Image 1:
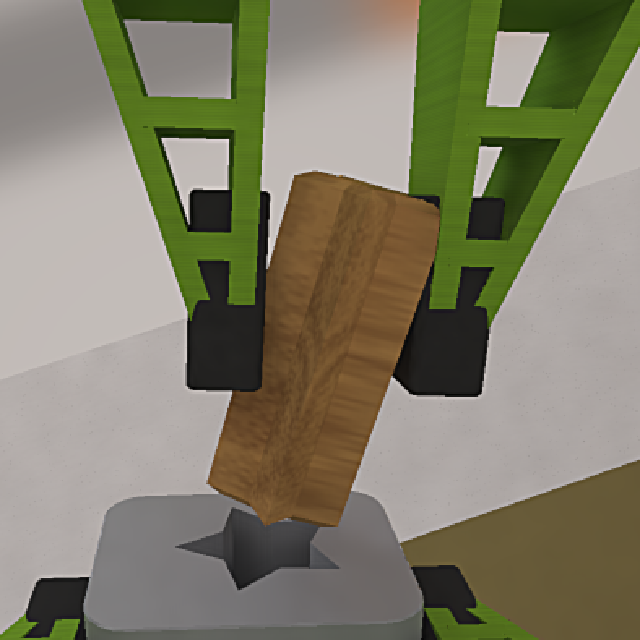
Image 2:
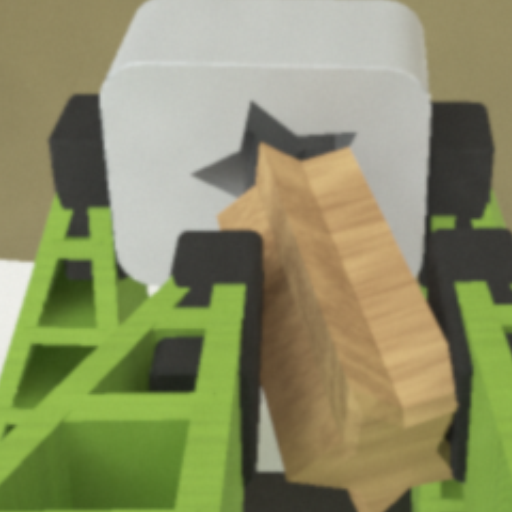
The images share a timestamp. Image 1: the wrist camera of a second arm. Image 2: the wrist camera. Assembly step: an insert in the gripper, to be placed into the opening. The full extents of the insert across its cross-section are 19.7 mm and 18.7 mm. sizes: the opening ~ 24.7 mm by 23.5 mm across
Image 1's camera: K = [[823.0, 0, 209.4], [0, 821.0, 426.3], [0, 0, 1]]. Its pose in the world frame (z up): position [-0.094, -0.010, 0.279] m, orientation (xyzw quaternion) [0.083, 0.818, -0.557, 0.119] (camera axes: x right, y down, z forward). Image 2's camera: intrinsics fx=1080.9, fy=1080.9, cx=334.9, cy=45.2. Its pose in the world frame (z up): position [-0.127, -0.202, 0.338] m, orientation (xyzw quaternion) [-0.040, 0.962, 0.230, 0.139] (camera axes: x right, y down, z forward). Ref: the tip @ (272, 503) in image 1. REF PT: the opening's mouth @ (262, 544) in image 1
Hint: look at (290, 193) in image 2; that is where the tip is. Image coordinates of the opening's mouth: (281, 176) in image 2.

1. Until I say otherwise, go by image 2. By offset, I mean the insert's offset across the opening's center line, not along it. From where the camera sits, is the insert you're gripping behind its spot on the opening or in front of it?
In front
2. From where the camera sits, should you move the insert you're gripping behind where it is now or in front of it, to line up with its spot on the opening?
Behind
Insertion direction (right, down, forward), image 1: [0.03, 0.93, 0.37]
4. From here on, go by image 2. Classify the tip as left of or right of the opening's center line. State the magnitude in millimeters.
Right, 1.5 mm
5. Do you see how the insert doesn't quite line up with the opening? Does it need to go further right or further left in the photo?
It needs to go further left.
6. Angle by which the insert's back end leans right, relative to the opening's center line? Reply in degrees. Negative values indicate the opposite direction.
+16
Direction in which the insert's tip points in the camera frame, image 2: [-0.25, -0.45, 0.86]
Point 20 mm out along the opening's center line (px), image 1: (261, 418)
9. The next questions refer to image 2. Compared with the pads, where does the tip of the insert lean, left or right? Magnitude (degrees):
Left, 13°
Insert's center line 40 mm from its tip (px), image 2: (374, 412)
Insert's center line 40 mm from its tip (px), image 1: (357, 236)
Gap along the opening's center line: 6.0 mm
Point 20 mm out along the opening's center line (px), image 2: (269, 267)
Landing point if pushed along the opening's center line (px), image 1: (272, 539)
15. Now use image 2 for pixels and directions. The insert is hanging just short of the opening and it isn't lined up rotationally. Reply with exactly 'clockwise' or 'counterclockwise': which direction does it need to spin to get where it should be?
clockwise
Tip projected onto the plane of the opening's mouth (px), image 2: (293, 168)
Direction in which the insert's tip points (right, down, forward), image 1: [-0.25, 0.90, 0.36]
